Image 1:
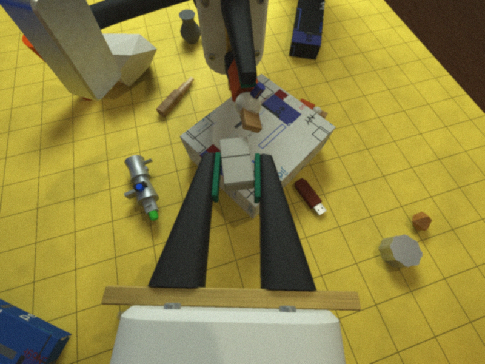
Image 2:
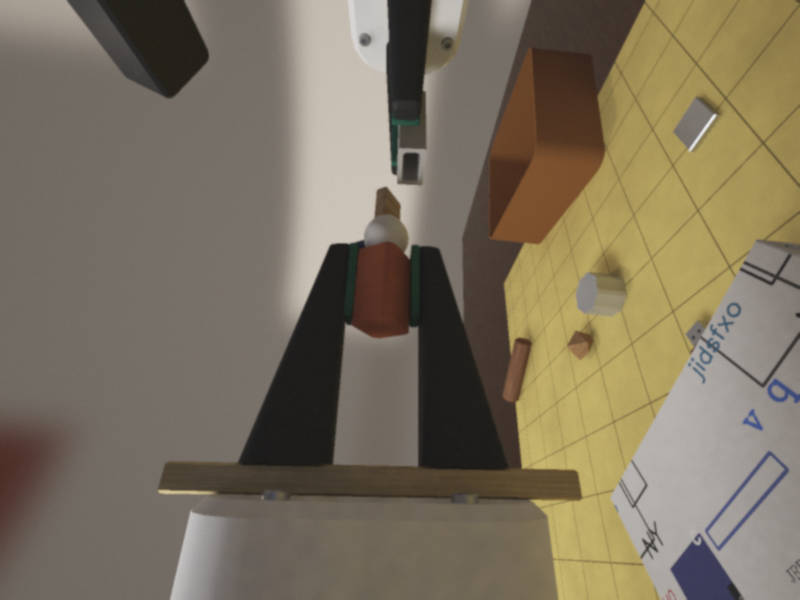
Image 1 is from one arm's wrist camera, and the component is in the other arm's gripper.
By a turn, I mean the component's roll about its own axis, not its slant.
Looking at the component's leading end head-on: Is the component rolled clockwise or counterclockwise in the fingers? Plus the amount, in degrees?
30° clockwise
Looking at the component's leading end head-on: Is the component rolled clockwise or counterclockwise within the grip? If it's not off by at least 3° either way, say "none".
clockwise
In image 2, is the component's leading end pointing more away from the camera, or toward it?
away
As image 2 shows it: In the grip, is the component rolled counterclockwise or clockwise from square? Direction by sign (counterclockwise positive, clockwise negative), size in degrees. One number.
30
